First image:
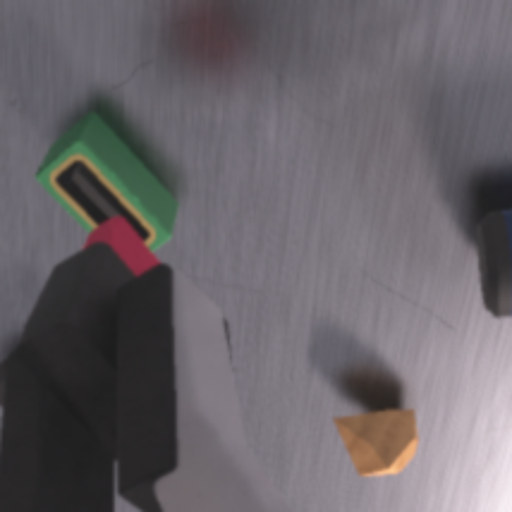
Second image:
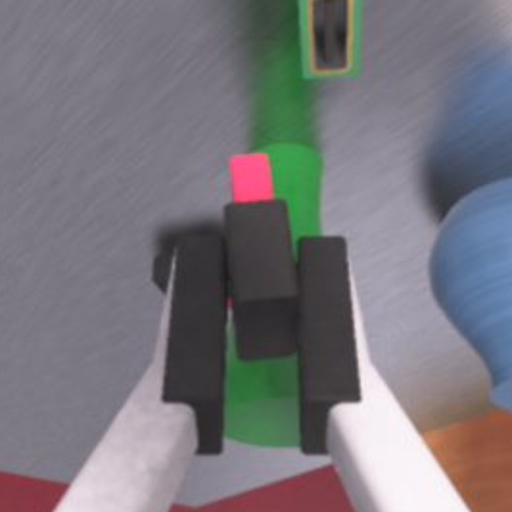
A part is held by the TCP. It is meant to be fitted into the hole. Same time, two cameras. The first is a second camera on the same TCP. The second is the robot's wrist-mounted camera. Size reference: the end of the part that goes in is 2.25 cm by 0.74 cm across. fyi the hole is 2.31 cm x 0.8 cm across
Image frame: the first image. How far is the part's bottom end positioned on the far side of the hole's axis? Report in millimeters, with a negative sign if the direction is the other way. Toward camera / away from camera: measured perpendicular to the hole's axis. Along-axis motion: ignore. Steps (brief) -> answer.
The first image: leading end at (144, 271), hole at (103, 207)
The second image: leading end at (249, 187), hole at (330, 35)
Let g be the gap along the axis, d the offset away from the first image's camera, and s the offset to the right in the first image
s ≈ 11.3 mm
In the first image it looks 7.5 mm out along the axis: 0.48 g + 0.88 d - 0.05 s = 7.5
In the second image it looks 28.9 mm out along the axis: 0.71 g - 0.34 d - 0.62 s = 28.9
Solving: g = 43.6 mm, d = -14.6 mm
=> -14.6

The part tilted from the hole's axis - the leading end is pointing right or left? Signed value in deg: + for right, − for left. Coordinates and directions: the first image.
+3

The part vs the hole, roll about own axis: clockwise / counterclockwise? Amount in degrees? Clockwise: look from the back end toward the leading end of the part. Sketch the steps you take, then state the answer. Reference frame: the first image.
Across its leading end, its midline runs from (103, 222) to (184, 318)
Matched to the hole, that would run from (99, 225) to (188, 316)
So it's rolled about 4° clockwise
=> 4° clockwise

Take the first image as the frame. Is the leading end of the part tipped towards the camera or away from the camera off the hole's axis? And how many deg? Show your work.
If it were straight, the part would be seen about 31° from end-on
It's seen about 37° from end-on
Its back end leans 37 - 31 = 6° away from the camera, so its leading end points towards the camera
=> 6° towards

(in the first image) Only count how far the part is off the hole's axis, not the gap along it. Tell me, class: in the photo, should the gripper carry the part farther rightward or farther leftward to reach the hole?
It should carry it farther leftward.

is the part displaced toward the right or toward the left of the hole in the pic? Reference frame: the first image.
toward the right

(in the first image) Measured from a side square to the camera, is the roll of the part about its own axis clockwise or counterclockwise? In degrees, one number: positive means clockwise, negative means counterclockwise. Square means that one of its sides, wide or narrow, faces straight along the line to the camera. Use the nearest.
+34

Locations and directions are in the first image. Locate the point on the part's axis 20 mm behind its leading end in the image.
(117, 343)

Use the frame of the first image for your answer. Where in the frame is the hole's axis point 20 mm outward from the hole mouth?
(85, 253)

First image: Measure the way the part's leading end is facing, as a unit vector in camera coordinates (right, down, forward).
[0.24, -0.62, 0.75]

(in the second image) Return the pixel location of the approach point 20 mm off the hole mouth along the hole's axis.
(333, 102)

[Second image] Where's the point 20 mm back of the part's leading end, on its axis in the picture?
(259, 271)

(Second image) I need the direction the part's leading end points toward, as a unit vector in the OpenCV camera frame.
[-0.11, -0.87, 0.49]

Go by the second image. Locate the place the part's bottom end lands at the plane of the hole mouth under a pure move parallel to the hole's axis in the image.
(250, 32)

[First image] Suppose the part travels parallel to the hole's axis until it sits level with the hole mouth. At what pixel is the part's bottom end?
(175, 164)

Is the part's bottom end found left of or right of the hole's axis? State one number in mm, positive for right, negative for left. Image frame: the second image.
-18.4

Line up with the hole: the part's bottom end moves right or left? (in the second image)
right

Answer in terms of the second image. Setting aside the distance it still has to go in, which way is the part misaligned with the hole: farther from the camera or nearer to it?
Nearer
